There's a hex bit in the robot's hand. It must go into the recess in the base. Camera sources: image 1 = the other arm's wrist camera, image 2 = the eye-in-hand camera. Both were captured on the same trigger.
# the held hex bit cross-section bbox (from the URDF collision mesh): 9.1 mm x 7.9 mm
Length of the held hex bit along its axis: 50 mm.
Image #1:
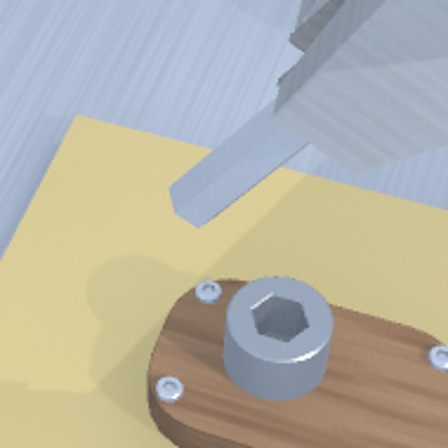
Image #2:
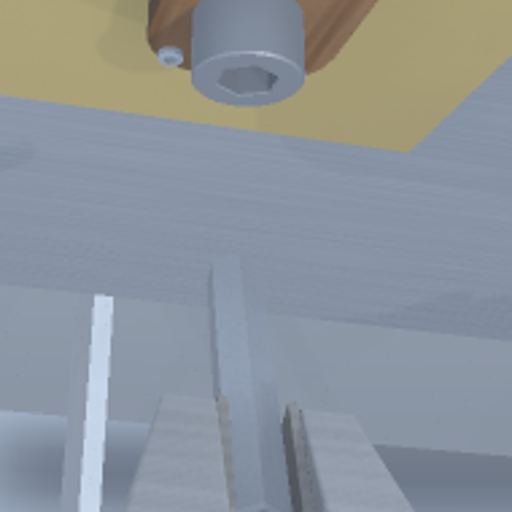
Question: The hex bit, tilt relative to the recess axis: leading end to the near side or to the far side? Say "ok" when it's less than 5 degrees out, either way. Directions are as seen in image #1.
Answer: ok
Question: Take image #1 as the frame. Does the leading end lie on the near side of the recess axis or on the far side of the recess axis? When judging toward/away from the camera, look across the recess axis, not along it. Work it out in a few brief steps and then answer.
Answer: Image #1: leading end at (189, 204), recess at (279, 317)
Image #2: leading end at (233, 272), recess at (247, 81)
Let g be the gap along the axis, d the offset away from image #1's camera, and s the offset to the right in image #1
s ≈ -16.2 mm
In image #1 it looks 15.7 mm out along the axis: 0.59 g + 0.8 d + 0.04 s = 15.7
In image #2 it looks 30.8 mm out along the axis: 0.88 g - 0.03 d - 0.48 s = 30.8
Solving: g = 26.2 mm, d = 1.1 mm
So: far side
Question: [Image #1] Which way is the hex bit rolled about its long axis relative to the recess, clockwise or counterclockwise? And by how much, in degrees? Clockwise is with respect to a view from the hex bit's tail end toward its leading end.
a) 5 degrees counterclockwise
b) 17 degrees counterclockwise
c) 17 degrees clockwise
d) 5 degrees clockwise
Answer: a
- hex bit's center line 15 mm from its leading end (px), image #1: (246, 158)
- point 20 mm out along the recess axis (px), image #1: (289, 243)
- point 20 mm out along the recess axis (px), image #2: (246, 198)
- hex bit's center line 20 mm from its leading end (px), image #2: (241, 358)
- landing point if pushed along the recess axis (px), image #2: (234, 126)
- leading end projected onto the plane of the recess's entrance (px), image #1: (184, 303)
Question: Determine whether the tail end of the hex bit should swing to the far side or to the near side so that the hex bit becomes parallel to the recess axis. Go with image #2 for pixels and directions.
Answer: far side
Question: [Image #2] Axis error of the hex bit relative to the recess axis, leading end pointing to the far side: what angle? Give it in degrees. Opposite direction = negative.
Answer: 33
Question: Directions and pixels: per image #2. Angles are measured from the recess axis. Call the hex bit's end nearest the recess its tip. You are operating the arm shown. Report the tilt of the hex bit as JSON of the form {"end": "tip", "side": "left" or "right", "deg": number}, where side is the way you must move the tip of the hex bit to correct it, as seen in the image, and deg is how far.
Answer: {"end": "tip", "side": "right", "deg": 4}
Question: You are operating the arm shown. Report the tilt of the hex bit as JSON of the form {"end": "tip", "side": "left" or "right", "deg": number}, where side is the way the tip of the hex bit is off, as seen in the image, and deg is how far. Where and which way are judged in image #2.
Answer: {"end": "tip", "side": "left", "deg": 4}
